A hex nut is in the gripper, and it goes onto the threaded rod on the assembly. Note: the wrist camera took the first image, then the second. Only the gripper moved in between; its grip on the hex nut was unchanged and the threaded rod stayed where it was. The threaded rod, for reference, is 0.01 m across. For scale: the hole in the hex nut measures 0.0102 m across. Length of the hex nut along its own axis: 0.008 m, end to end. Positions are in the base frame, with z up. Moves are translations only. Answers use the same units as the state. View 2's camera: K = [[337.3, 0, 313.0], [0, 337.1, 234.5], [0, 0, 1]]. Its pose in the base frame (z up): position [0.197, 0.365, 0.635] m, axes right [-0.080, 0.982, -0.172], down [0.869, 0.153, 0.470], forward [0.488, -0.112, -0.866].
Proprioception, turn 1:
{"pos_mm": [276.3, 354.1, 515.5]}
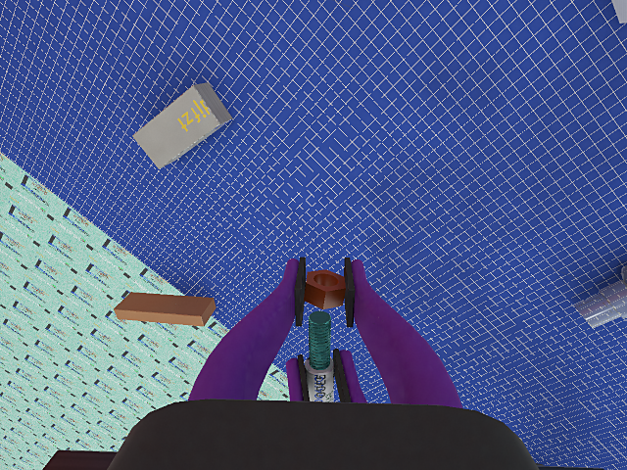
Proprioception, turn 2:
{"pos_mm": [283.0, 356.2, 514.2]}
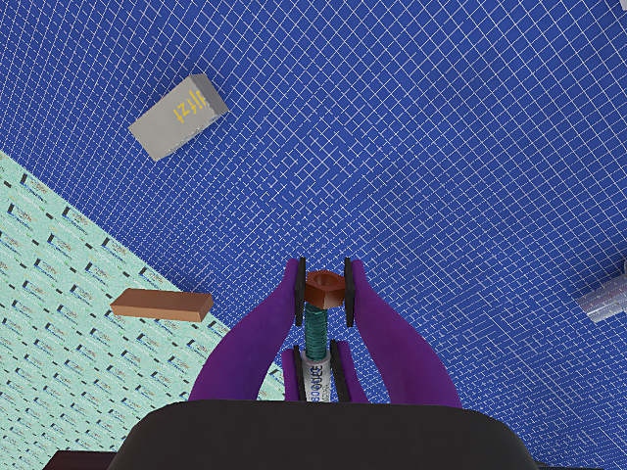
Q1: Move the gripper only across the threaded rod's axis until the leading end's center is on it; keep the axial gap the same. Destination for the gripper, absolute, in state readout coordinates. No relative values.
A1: [283.2, 353.3, 514.9]
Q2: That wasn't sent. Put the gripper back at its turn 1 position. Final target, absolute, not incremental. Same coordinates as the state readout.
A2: [276.3, 354.1, 515.5]
